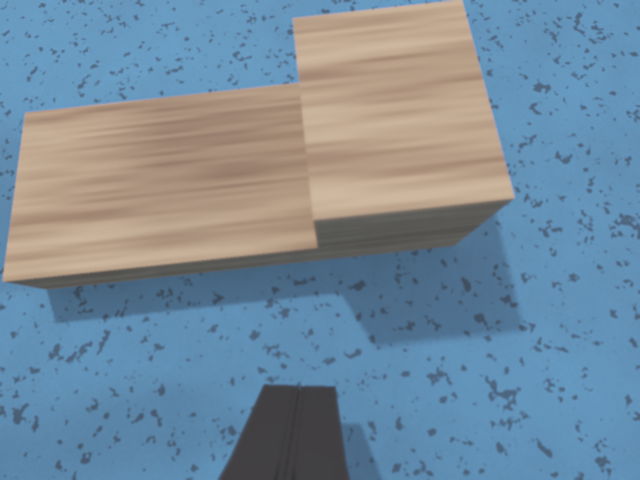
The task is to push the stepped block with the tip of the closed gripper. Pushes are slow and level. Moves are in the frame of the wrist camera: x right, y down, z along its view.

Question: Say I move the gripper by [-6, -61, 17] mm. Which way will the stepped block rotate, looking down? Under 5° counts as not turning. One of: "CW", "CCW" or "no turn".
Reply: no turn
